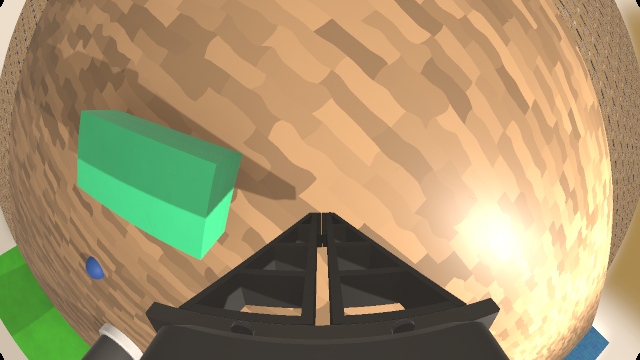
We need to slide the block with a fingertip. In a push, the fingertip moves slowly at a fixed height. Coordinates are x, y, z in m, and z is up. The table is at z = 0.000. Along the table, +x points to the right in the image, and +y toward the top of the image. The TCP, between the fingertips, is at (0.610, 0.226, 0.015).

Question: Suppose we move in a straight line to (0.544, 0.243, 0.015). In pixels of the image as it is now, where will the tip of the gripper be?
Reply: (211, 190)

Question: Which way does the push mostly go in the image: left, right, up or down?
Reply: left

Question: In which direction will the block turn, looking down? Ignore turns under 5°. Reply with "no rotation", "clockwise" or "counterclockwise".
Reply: no rotation
